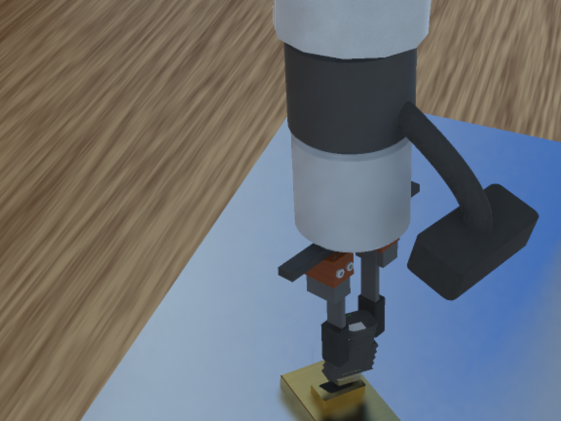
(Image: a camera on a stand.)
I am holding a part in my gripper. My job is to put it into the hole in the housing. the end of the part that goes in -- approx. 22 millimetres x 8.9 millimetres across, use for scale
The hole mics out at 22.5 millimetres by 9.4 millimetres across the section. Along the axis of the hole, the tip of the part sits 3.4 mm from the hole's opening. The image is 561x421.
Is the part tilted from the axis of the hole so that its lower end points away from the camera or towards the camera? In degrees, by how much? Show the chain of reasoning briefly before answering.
Lower end at (345, 378)
30 mm back along its center line: (353, 341)
If it were straight, that would be at (349, 341)
The difference has a component of 0.3 px away from the camera
At about 1.16 px/mm, that's 0.3 / 1.16 = 0.3 mm
Its rear end leans asin(0.3 / 30) = 1° that way, so its lower end points towards the camera
So: Towards, 1°
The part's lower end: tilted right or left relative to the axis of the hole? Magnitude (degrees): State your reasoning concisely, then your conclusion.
Lower end at (345, 378)
30 mm back along its center line: (353, 341)
If it were straight, that would be at (349, 341)
The difference has a component of 3.8 px right
At about 1.71 px/mm, that's 3.8 / 1.71 = 2.2 mm
Its rear end leans asin(2.2 / 30) = 4° that way, so its lower end points left
So: Left, 4°
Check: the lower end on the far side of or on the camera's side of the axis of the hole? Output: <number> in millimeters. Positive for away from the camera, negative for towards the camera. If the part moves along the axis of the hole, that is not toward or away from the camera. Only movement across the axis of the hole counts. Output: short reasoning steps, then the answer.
Lower end at (345, 378), hole at (338, 384)
Gap along the axis ≈ 3.4 mm
Pushed straight in, it lands at (345, 382)
Its miss has a component of 3.0 px away from the camera
Scale that way ≈ 1.18 px/mm
Offset = 3.0 / 1.18 = 2.5 mm
So: +2.5
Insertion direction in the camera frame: [-0.05, 0.82, 0.58]
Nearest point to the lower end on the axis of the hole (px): (338, 380)
